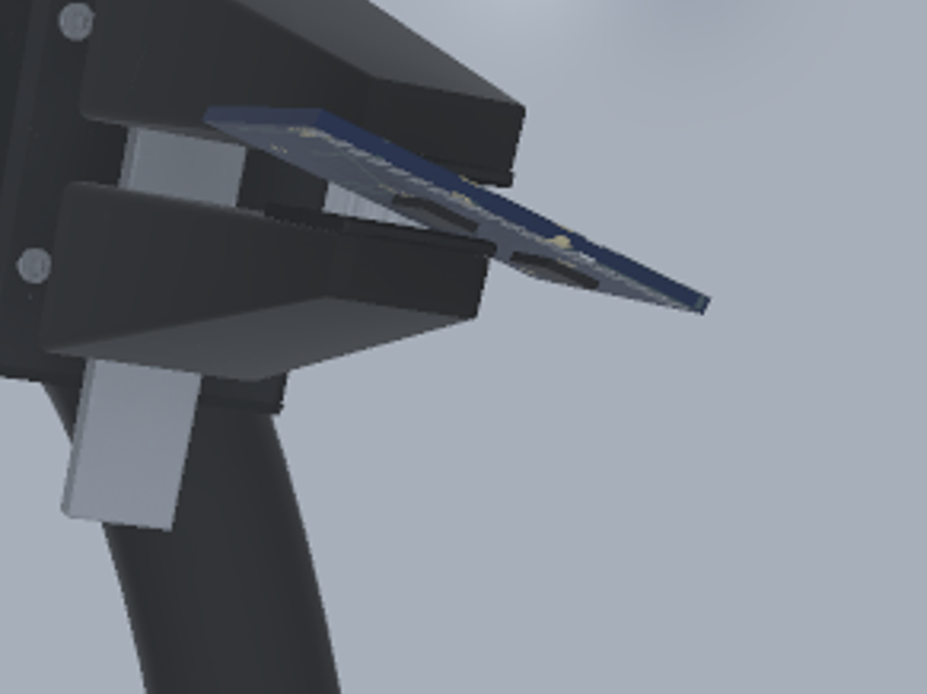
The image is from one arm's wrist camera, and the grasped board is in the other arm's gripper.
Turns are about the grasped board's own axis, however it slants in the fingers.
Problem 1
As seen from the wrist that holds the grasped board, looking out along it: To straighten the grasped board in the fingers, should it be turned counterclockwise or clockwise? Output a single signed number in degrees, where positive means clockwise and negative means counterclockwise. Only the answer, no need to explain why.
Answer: 14
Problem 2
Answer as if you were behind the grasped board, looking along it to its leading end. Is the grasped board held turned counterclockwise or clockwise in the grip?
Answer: counterclockwise
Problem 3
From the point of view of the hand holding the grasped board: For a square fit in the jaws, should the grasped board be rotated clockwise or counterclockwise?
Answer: clockwise
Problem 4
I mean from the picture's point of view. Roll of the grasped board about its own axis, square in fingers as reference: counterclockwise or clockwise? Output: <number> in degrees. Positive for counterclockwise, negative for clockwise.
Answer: -14
